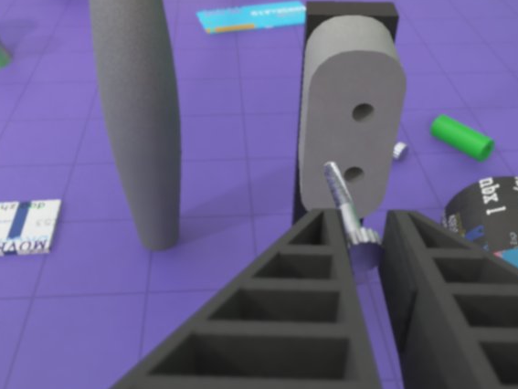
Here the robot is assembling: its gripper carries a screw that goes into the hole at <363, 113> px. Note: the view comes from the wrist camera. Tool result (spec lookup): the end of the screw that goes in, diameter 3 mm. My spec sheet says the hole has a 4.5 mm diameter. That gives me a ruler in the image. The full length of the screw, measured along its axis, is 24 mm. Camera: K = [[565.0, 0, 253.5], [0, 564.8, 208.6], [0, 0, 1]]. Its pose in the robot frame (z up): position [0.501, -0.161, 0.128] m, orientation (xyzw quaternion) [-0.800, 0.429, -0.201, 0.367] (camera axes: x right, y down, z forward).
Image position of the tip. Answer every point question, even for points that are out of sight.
(330, 167)
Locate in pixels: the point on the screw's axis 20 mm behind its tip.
(356, 240)
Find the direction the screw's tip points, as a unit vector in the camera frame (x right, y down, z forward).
[-0.11, -0.65, 0.76]
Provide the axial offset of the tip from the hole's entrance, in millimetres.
11.0 mm
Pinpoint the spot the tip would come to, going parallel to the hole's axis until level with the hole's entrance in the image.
(326, 135)
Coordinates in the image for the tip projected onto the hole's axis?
(370, 144)
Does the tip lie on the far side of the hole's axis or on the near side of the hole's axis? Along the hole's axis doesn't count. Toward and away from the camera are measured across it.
Far side
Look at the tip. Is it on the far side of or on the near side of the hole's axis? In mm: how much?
Far side, 3.5 mm
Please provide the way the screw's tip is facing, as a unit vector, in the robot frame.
[0.77, 0.64, 0.00]
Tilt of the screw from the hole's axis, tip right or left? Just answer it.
Left
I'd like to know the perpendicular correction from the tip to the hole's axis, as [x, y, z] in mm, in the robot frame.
[3.6, -5.7, 5.3]
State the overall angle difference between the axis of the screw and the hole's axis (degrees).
8 degrees
